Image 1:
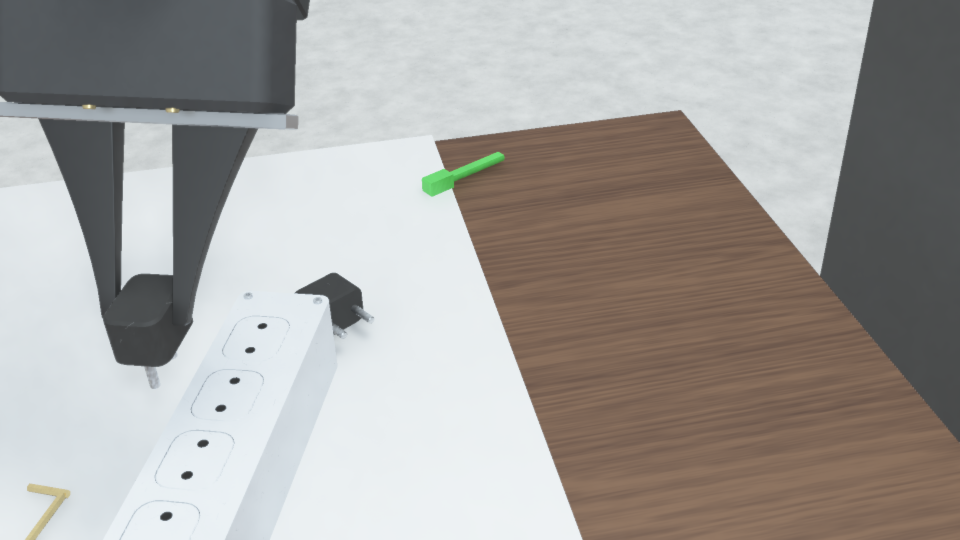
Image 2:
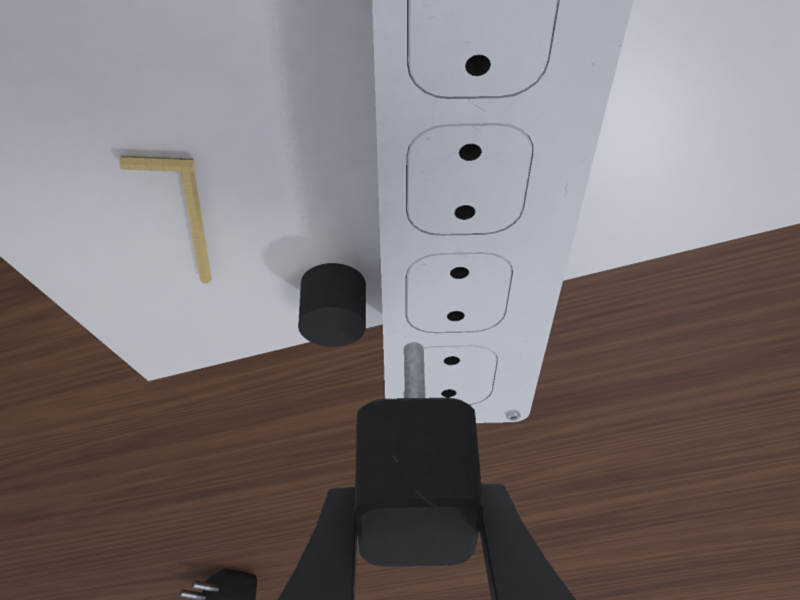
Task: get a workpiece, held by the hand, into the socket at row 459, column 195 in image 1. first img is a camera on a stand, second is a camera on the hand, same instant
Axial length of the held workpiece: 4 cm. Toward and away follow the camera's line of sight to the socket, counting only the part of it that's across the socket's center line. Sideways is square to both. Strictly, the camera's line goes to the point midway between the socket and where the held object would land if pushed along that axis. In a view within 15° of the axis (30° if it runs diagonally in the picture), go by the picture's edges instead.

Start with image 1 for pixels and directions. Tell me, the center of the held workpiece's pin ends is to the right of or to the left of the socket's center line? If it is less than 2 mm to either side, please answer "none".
left

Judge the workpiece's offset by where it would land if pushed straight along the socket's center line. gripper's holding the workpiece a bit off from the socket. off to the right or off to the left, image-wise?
to the left

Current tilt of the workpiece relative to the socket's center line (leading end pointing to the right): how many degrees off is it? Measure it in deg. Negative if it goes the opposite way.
+1

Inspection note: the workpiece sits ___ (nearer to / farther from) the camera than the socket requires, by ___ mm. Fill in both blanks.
Farther from, 21.1 mm

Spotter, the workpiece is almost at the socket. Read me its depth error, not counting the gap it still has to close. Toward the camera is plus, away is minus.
-21.1 mm

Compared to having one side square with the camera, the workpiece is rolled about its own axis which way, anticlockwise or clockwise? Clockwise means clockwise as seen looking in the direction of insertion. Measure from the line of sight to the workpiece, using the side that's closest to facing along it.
clockwise
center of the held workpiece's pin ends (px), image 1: x=164, y=371
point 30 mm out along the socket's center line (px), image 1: x=181, y=407
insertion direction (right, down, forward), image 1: [0.03, 0.82, 0.57]
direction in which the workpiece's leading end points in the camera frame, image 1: [0.04, 0.81, 0.58]
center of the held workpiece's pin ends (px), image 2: x=413, y=369
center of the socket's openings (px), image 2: x=457, y=295
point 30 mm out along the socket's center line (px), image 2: x=466, y=390
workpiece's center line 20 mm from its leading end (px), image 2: x=415, y=448
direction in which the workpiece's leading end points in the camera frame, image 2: [-0.02, -0.80, 0.60]
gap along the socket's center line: 34.2 mm
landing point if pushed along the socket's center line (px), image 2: x=408, y=256
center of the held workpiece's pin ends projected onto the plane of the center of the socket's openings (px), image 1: x=179, y=429
